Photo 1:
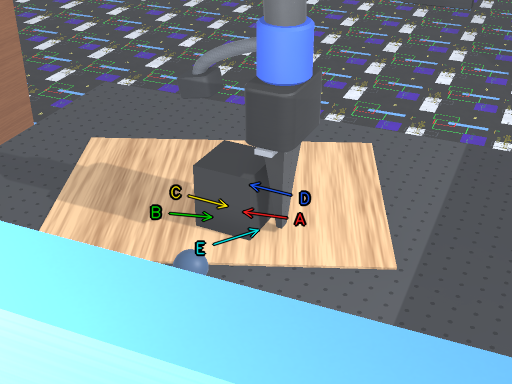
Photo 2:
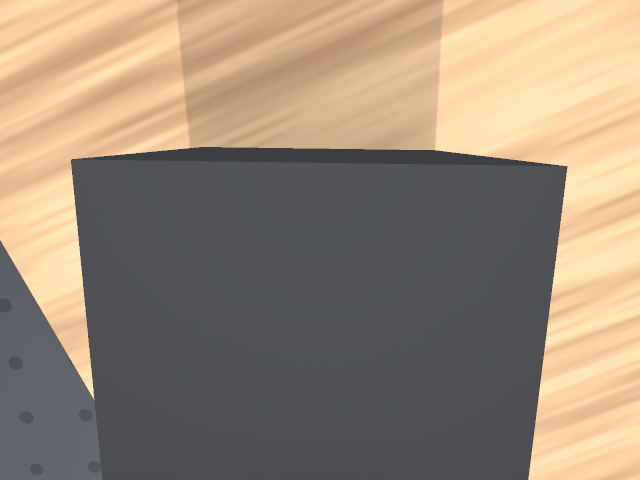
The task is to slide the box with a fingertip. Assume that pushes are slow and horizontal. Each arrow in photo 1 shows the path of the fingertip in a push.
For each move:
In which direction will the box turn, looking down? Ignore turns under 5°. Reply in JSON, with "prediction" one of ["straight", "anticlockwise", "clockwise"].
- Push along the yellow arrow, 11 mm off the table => {"prediction": "straight"}
